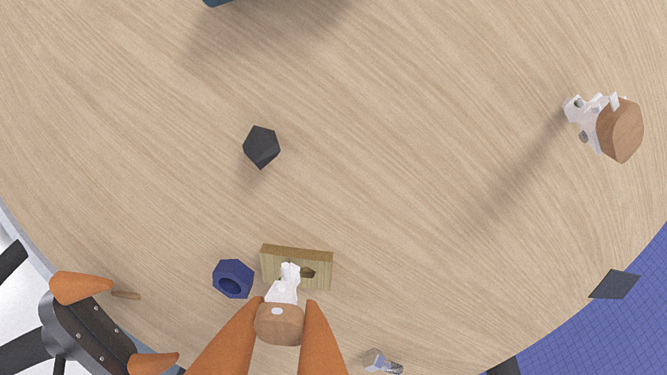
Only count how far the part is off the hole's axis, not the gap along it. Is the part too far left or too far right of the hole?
left

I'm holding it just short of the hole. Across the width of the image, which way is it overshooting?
To the left.

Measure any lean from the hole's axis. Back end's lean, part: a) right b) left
a
